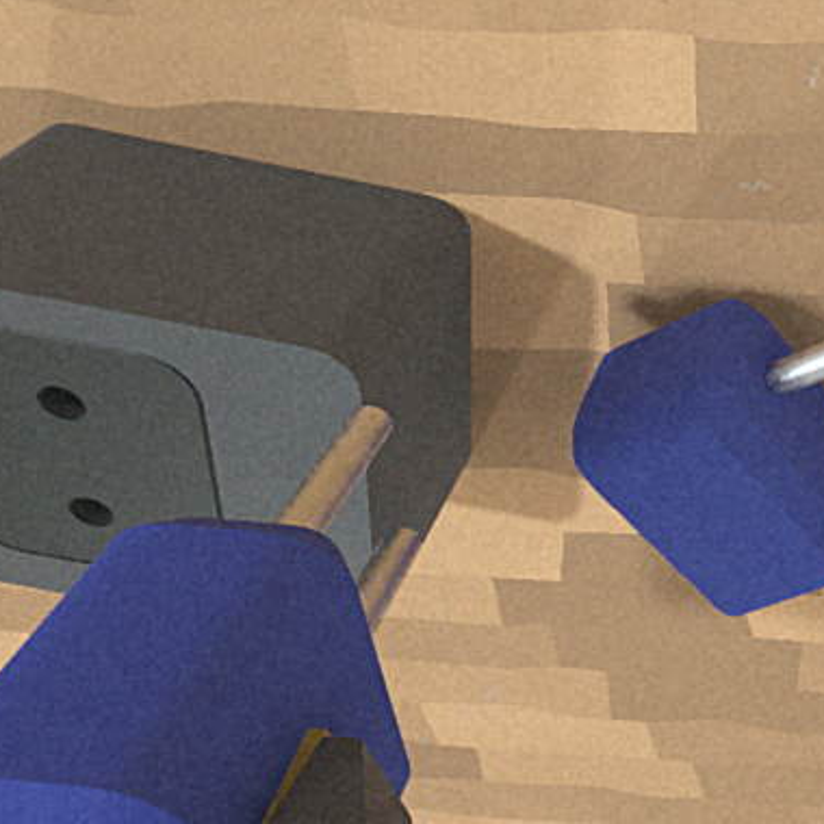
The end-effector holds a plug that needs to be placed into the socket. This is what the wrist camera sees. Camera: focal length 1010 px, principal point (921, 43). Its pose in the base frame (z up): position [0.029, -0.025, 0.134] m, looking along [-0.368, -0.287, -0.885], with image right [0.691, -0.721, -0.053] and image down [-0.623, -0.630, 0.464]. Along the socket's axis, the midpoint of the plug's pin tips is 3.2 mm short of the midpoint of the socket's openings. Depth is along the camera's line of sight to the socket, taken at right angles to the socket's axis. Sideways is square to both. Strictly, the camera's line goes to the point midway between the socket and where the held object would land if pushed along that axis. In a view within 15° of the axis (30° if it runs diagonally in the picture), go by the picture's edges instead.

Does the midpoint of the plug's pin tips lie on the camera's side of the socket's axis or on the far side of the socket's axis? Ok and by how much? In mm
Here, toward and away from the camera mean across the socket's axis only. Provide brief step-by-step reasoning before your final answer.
Tip at (390, 478), socket at (77, 459)
Gap along the axis ≈ 3.2 mm
Pushed straight in, it lands at (405, 455)
Its miss has a component of 158.3 px towards the camera
Scale that way ≈ 5.49 px/mm
Offset = 158.3 / 5.49 = 28.8 mm
Answer: Camera's side, 28.8 mm
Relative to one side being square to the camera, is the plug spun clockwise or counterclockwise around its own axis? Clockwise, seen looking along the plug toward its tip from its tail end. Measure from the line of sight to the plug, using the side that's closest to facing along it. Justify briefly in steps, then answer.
Across its tip, its midline runs from (371, 477) to (409, 480)
Square to the camera, that would run from (372, 470) to (408, 486)
So it's rolled about 30° counterclockwise
Answer: Counterclockwise
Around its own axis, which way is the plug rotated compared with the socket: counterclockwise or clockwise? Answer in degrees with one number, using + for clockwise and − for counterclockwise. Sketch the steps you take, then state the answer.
Across its tip, its midline runs from (371, 477) to (409, 480)
Matched to the socket, that would run from (371, 475) to (409, 482)
So it's rolled about 9° counterclockwise
Answer: -9
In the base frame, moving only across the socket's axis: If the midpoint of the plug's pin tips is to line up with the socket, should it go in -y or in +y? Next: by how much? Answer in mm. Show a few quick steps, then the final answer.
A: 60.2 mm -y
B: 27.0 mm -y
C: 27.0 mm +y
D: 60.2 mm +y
Move right ≈ -28.4 mm, along [0.05, -1.00, 0.00]
Move away from the camera ≈ 28.8 mm, along [-1.00, -0.05, 0.00]
y: -28.4 × -1.0 + 28.8 × -0.05 = 27.0 mm
Answer: C
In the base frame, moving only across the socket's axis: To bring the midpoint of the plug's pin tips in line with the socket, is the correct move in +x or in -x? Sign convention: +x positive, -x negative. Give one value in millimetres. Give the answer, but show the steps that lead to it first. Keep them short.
Move right ≈ -28.4 mm, along [0.05, -1.00, 0.00]
Move away from the camera ≈ 28.8 mm, along [-1.00, -0.05, 0.00]
x: -28.4 × 0.05 + 28.8 × -1.0 = -30.2 mm
Answer: -30.2
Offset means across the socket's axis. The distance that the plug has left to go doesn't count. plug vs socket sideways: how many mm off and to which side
28.4 mm, right
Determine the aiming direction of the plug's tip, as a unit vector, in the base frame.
[-0.01, -0.01, -1.00]
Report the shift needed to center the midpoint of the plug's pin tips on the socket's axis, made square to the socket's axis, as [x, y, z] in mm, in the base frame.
[-30.3, 26.8, 0.0]
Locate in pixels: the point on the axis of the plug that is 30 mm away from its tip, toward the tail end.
(206, 775)
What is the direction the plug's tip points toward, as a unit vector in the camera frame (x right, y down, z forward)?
[0.05, -0.45, 0.89]
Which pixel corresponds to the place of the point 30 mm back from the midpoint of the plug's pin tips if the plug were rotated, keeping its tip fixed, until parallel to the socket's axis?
(207, 777)
